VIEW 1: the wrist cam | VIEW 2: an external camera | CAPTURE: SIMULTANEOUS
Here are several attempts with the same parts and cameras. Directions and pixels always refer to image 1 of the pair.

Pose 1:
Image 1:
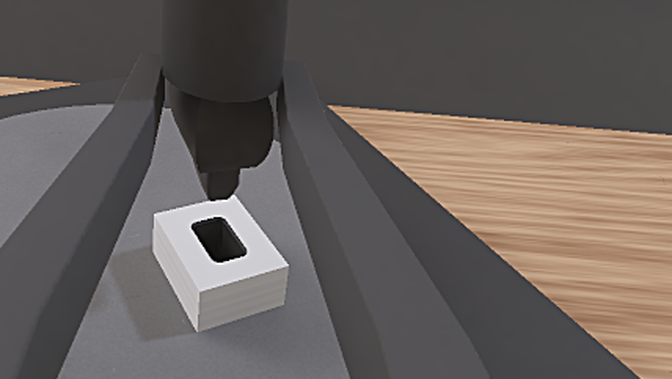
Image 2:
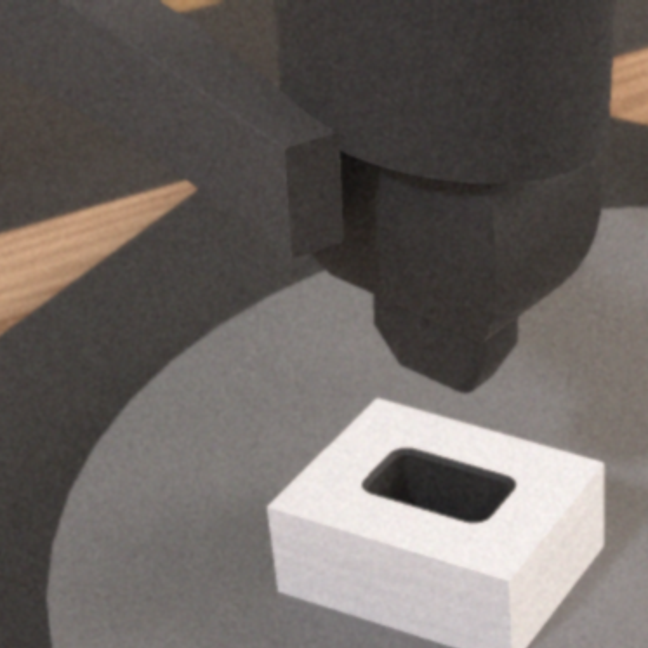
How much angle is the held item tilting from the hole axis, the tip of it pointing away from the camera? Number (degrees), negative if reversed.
-2.8

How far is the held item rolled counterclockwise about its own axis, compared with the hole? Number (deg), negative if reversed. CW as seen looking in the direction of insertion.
-9.0

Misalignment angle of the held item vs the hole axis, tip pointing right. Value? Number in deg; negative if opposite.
1.0

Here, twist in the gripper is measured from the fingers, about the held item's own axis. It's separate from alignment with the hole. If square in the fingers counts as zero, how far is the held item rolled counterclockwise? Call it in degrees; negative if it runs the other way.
17.5

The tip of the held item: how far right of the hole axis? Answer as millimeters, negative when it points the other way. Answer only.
-1.8

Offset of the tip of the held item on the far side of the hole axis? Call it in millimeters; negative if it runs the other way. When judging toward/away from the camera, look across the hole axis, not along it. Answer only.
-0.2
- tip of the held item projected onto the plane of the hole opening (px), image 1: (211, 238)

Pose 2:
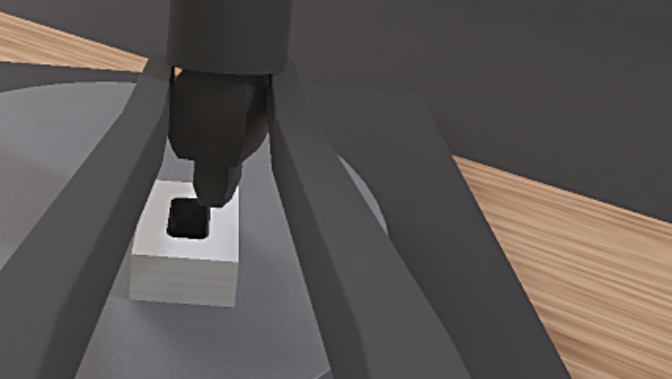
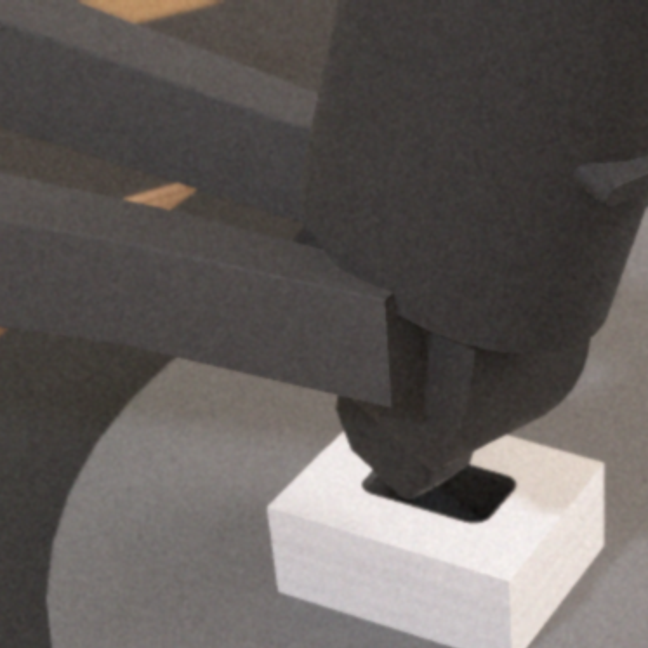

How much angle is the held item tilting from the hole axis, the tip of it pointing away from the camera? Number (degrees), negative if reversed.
-16.8

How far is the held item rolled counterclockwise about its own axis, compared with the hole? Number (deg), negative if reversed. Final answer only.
-17.1

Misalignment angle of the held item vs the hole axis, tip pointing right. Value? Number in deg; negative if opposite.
0.0

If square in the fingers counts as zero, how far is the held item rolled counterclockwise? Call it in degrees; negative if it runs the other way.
-16.6

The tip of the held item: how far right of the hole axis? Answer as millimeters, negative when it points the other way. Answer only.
5.6

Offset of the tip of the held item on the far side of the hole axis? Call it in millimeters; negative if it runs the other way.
-1.7
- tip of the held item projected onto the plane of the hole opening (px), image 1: (214, 223)

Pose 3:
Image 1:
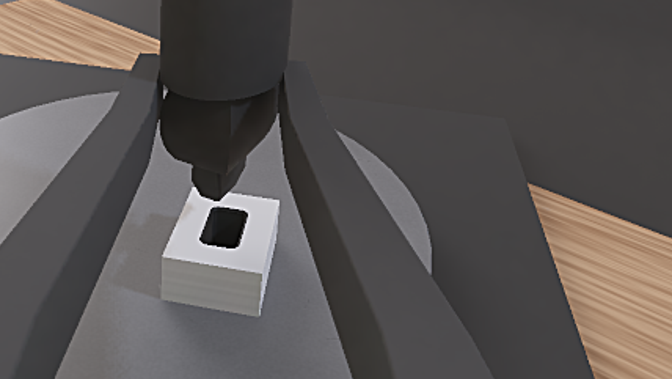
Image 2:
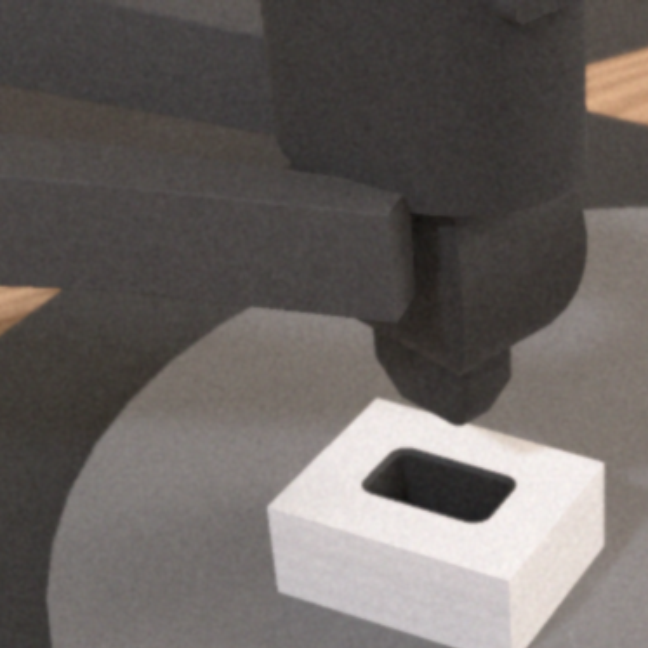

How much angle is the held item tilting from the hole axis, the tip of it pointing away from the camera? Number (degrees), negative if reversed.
0.0

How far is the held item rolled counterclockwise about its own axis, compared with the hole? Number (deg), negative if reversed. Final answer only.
-16.8

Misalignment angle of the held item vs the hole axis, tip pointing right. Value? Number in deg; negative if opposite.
0.0

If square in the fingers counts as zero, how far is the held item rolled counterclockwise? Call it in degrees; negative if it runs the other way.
-27.3

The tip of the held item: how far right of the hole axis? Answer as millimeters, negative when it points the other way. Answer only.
-1.9

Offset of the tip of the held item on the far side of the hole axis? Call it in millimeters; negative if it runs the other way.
0.5
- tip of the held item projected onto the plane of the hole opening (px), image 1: (216, 224)

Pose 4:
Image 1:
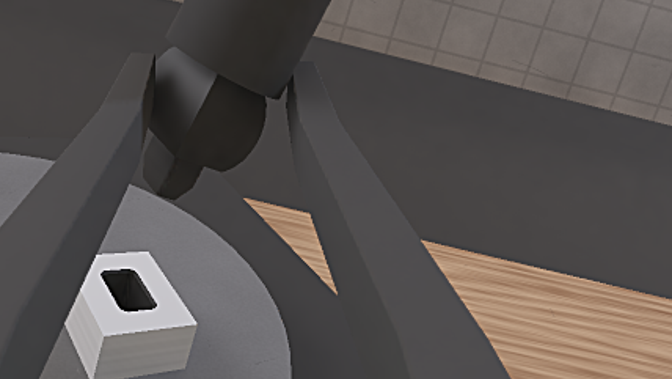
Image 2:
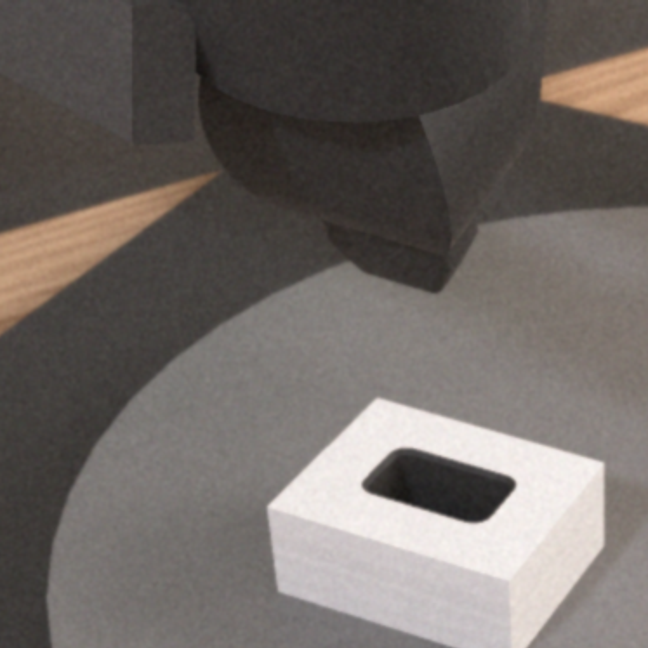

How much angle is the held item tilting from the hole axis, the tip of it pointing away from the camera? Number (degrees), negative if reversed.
-8.7

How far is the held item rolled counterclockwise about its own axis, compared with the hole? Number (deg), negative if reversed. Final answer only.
-1.3

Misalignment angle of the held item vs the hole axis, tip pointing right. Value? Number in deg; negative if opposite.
-12.6

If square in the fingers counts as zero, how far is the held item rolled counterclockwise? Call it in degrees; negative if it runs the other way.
31.5

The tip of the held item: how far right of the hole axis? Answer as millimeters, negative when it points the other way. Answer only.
0.9

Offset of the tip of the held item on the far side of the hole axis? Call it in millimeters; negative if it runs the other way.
-1.4
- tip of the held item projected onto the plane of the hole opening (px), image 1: (131, 293)

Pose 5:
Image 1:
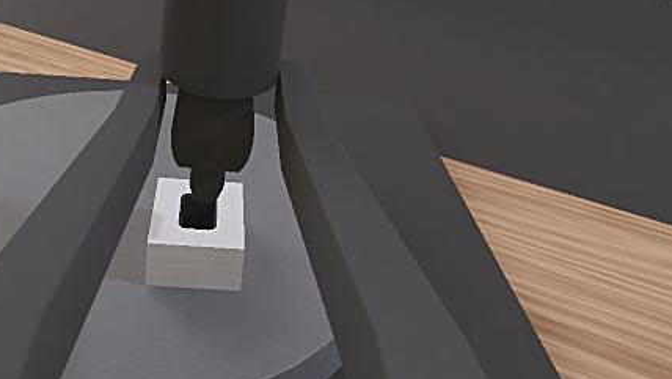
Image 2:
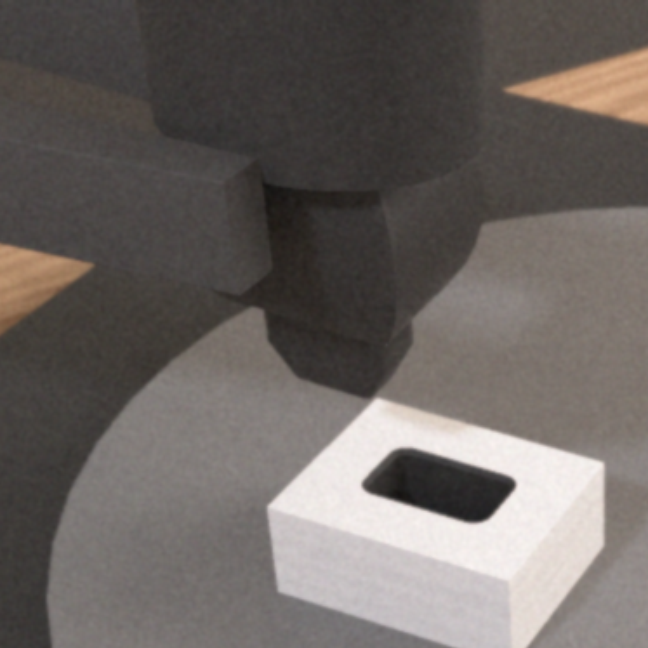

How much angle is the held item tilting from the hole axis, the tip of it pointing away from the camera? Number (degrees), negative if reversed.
-1.3

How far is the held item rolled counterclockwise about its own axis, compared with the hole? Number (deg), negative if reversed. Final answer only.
-0.5

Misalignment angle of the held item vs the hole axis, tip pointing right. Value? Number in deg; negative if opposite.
-1.7

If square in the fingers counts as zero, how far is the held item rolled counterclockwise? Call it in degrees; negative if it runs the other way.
0.1

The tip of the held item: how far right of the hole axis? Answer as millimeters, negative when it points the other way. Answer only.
1.3

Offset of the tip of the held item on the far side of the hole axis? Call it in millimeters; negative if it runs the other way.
-9.8
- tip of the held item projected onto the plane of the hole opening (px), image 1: (202, 235)
